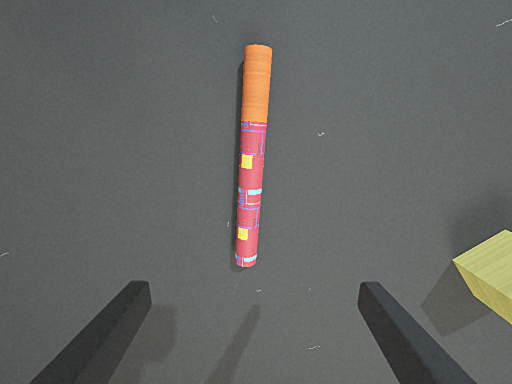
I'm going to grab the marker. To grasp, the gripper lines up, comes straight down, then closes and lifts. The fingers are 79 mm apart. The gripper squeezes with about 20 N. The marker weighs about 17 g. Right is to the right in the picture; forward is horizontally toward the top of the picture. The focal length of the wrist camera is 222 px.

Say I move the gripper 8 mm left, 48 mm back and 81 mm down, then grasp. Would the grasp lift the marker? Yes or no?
No

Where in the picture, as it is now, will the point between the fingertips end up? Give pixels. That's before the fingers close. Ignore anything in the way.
(244, 271)

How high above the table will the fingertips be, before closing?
4 mm
